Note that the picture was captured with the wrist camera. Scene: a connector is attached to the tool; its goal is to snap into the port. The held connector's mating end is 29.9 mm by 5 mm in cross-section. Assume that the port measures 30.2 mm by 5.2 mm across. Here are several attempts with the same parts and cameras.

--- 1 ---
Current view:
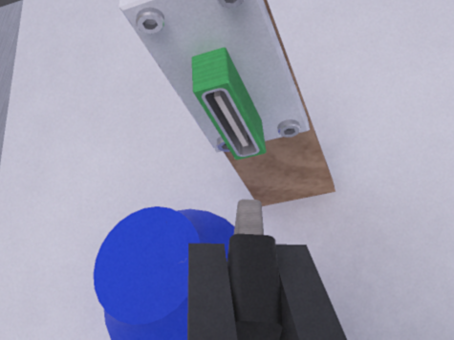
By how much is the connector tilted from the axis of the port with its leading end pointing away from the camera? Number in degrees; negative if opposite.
12
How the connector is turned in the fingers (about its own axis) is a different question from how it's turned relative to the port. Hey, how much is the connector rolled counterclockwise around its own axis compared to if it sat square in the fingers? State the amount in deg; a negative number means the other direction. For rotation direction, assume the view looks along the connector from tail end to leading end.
0
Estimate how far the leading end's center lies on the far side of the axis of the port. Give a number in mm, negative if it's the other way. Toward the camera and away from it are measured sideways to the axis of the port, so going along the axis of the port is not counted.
0
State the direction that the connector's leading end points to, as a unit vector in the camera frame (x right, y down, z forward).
[0.06, -0.64, 0.77]

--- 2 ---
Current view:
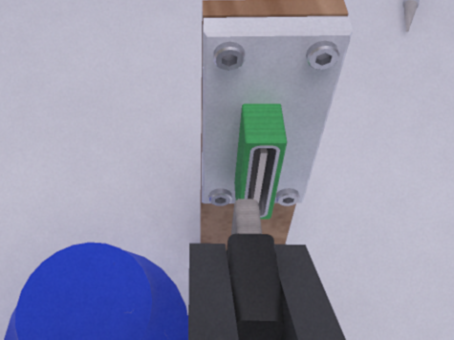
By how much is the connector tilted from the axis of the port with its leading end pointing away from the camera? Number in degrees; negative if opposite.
9
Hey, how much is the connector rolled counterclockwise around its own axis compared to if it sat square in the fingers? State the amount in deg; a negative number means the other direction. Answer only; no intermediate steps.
0
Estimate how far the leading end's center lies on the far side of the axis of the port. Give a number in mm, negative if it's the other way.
-2
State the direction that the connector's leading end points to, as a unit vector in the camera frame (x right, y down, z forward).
[0.03, -0.64, 0.77]
